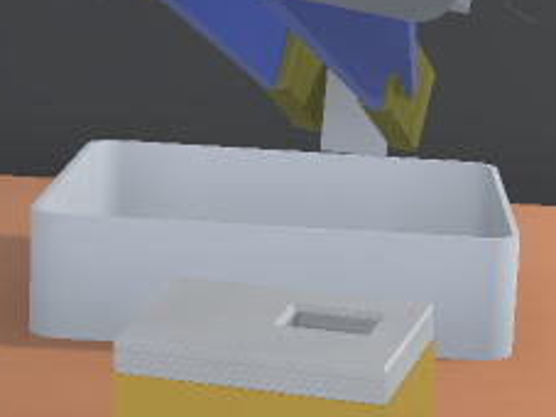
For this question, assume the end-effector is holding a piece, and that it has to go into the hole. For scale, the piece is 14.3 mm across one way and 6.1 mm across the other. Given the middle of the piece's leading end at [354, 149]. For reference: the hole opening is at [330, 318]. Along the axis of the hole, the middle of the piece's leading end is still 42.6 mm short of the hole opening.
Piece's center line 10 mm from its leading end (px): [358, 106]
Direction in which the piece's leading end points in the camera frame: [-0.14, 0.87, 0.46]
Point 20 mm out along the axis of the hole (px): [329, 236]
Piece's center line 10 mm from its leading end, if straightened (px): [354, 105]
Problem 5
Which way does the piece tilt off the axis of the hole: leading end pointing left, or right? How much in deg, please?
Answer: 5° left
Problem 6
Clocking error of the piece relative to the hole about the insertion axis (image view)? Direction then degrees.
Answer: CCW 13 deg
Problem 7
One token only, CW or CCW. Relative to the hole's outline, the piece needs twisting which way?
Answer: CW
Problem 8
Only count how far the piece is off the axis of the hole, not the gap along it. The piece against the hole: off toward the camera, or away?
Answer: toward the camera
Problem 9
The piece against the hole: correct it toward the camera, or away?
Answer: away
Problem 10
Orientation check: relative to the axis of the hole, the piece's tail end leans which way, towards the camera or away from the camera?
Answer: Towards
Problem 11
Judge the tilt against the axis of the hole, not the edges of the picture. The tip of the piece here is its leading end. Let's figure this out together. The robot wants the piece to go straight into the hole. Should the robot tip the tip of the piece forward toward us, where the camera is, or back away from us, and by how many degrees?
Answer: Forward toward us, 4 degrees.
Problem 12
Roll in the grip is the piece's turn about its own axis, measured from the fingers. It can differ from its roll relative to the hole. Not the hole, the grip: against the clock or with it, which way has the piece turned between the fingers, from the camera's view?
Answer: against
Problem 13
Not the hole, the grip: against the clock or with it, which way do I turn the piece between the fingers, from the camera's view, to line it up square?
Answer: with
